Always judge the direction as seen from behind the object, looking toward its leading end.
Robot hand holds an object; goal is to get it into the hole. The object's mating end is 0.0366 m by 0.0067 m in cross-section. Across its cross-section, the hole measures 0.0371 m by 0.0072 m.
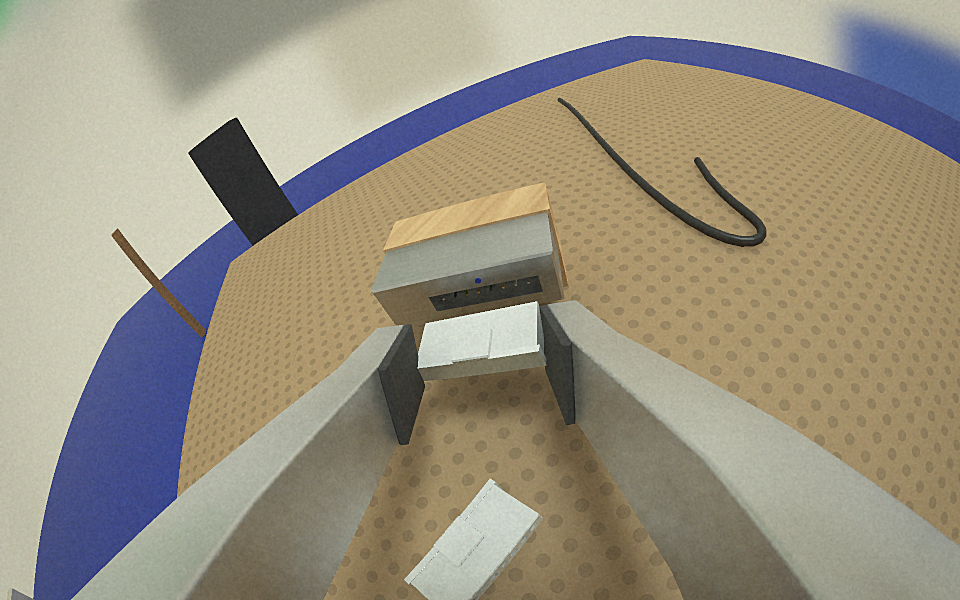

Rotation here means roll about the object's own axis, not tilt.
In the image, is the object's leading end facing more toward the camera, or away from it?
Away
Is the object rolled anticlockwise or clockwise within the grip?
Anticlockwise
